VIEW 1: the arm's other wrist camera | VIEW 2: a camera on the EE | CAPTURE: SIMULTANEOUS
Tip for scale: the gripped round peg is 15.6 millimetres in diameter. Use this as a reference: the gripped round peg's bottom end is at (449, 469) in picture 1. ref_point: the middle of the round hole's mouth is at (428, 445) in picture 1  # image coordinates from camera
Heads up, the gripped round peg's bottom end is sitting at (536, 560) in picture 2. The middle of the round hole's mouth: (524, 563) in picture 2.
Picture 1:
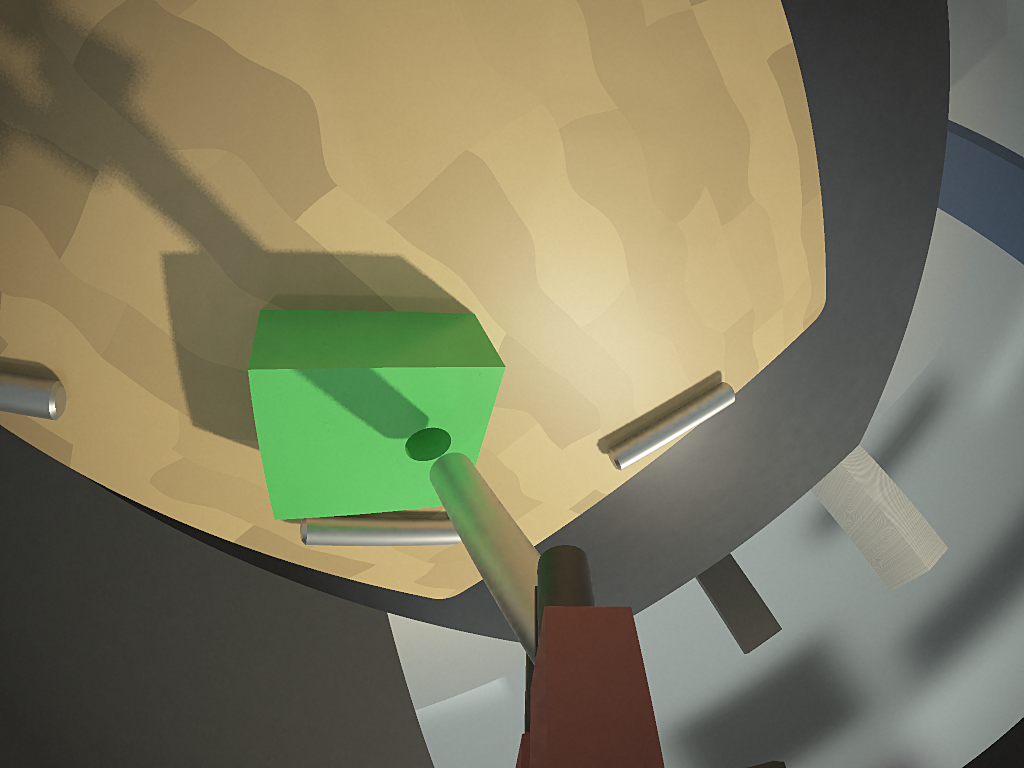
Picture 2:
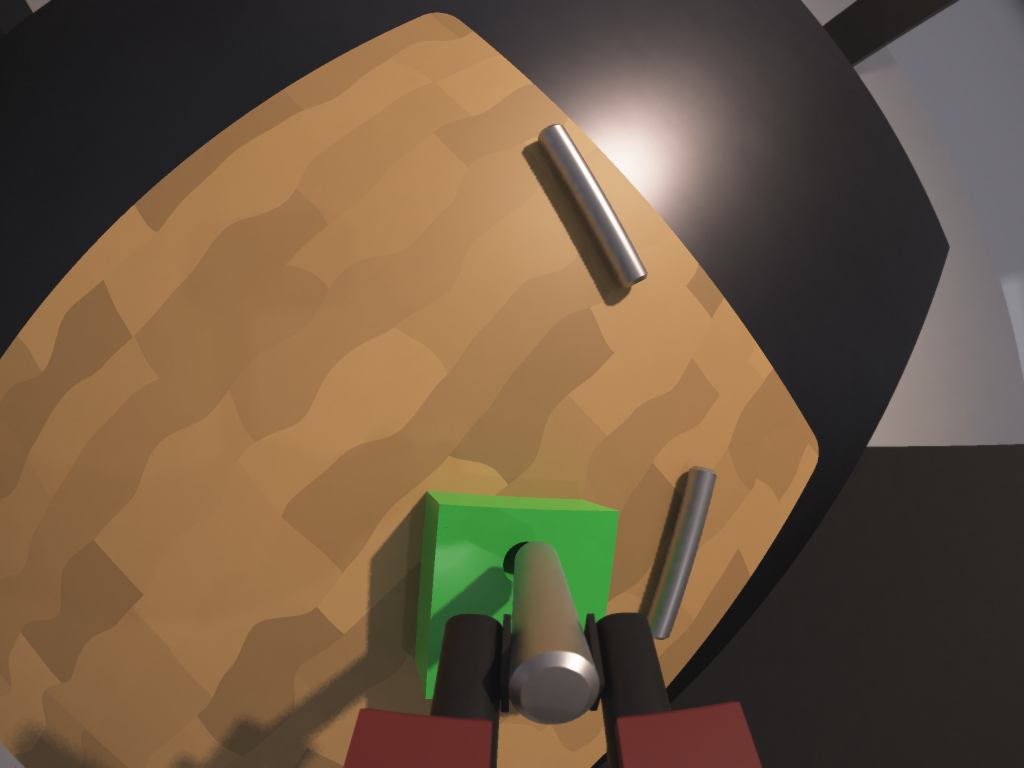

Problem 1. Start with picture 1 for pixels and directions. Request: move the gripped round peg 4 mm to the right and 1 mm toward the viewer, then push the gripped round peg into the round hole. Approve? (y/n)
No. That move goes the wrong way. Tilt the gripped round peg's rear end 6° to the left and 18° away from the viewer, pivoting on its tip. Shift the gripped round peg 4 mm to the left and 1 mm toward the viewer. Then slide it straight in.
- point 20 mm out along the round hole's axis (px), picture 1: (442, 488)
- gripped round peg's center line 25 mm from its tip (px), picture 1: (475, 511)
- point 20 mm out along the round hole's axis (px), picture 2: (544, 578)
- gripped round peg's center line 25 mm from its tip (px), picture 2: (539, 581)
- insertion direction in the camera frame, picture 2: [-0.28, 0.09, 0.95]
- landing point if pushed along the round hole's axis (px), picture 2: (524, 551)
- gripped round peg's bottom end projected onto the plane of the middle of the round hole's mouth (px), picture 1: (440, 443)
